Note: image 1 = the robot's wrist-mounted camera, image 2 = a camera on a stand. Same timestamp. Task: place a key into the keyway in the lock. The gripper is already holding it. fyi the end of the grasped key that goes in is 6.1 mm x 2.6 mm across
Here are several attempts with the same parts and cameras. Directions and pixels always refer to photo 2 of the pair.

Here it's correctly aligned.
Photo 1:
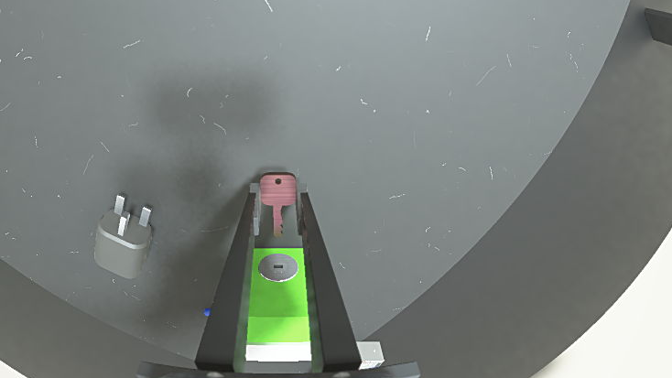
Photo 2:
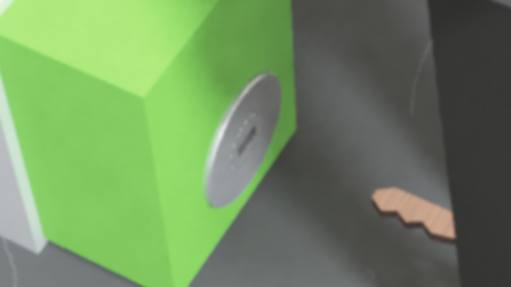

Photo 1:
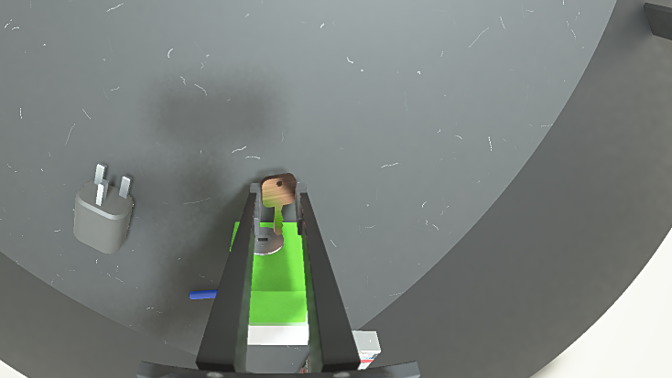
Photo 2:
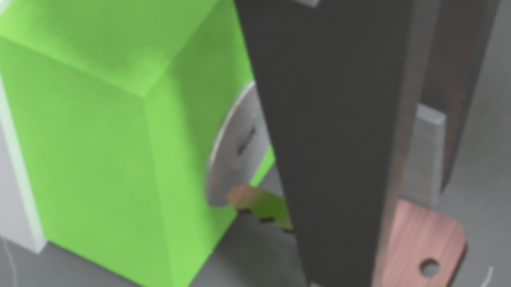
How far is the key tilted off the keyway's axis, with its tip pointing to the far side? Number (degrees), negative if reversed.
+5
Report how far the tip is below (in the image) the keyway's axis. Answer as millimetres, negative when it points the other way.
+10.9
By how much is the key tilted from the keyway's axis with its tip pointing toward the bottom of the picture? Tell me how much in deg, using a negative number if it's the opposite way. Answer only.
+3
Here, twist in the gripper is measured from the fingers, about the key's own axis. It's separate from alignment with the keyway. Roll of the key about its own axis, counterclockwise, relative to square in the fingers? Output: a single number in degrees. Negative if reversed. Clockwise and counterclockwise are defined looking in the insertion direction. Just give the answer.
+15
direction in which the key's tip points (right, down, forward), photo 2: [-0.85, -0.29, 0.43]

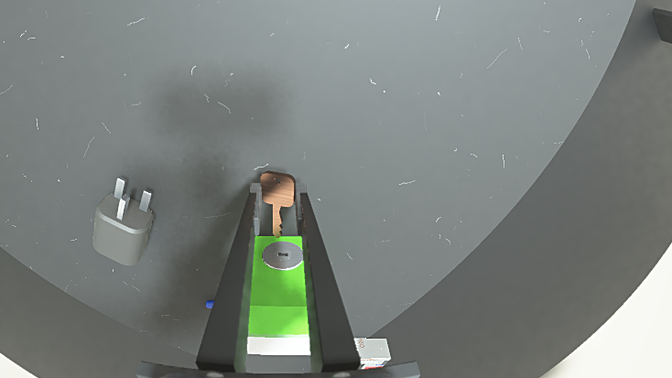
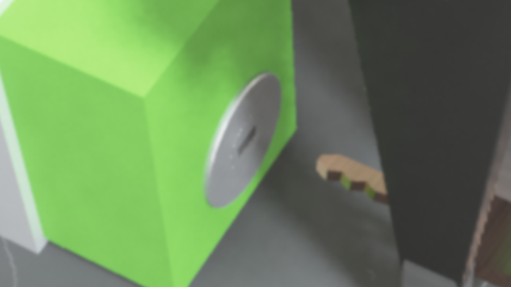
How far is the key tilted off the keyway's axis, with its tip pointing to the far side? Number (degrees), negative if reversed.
0
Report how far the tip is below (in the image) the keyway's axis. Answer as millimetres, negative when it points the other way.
-2.0
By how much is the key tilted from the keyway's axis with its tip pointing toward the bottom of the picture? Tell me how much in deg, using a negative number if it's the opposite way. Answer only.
0
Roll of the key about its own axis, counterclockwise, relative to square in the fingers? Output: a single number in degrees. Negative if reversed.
-20
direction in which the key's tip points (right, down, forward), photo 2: [-0.86, -0.36, 0.35]
